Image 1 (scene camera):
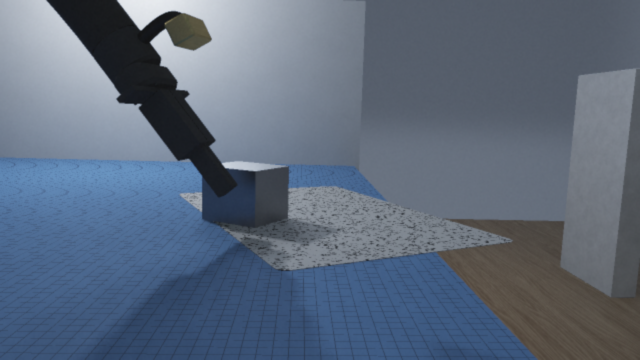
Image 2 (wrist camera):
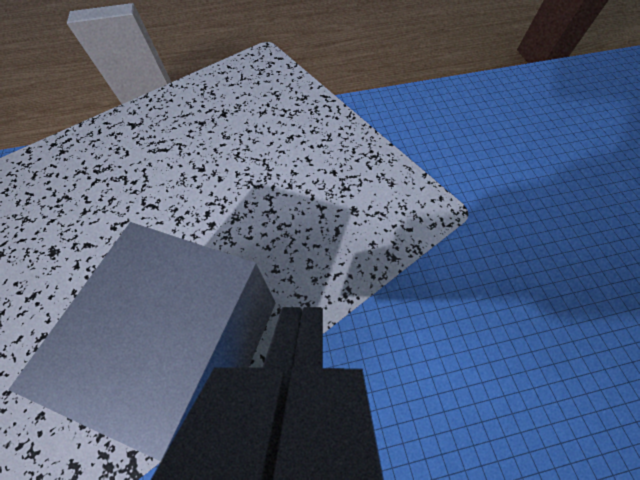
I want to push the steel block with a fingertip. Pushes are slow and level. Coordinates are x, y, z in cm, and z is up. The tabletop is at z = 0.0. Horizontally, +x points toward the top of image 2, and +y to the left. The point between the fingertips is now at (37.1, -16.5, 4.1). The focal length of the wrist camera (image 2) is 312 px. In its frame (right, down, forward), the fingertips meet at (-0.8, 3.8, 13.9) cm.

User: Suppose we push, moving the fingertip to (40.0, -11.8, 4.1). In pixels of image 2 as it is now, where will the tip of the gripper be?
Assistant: (209, 266)

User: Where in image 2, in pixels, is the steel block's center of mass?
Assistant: (175, 335)

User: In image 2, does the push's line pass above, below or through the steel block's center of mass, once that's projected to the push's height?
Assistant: Above it

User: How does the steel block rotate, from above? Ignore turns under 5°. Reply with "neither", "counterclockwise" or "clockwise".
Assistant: counterclockwise

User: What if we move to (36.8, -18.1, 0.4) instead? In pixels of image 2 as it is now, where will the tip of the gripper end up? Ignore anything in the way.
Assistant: (335, 345)

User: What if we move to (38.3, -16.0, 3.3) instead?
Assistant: (295, 304)

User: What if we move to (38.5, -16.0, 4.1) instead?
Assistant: (292, 296)

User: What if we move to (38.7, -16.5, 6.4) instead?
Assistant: (299, 272)

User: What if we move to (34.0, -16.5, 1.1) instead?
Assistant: (304, 404)

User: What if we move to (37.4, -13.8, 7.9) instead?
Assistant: (217, 294)

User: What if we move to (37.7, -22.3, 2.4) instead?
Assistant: (421, 320)
